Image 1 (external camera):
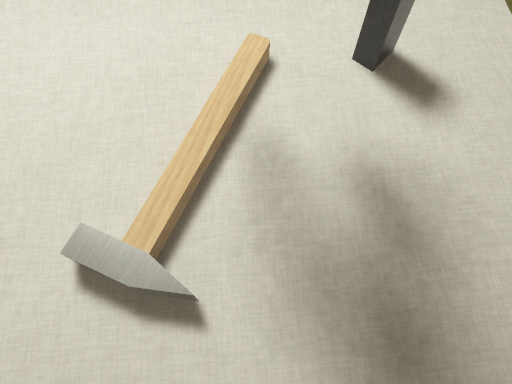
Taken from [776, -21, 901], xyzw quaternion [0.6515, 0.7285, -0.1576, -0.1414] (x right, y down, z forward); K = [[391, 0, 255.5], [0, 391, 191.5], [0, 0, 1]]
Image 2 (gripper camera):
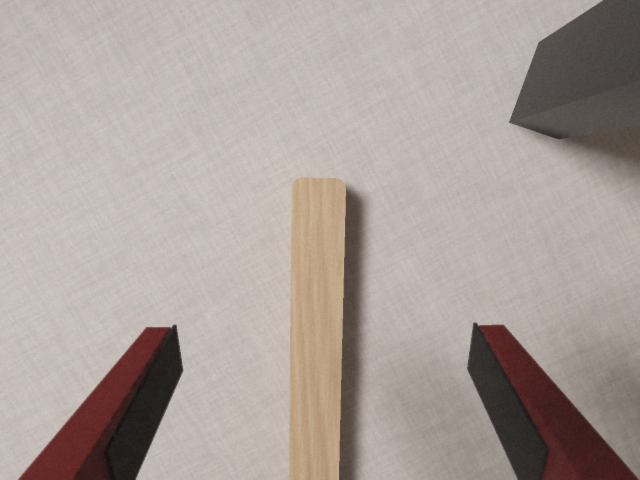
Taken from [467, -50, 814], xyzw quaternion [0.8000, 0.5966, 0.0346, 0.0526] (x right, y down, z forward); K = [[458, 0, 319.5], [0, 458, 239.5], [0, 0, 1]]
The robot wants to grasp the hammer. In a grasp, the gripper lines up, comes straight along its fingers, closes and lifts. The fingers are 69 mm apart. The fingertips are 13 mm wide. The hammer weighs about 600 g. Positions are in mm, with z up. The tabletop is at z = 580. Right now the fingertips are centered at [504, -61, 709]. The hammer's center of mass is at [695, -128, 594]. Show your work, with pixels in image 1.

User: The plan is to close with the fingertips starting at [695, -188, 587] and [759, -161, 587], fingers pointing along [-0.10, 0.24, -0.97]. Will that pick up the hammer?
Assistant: Open fingertips: [68, 240] and [75, 323]
Their height above the table: 7 mm
Way in: clear.
The fingers overlap it by 19 mm from their tips.
They only catch its edge, so the first finger pushes it aside.
Answer: No
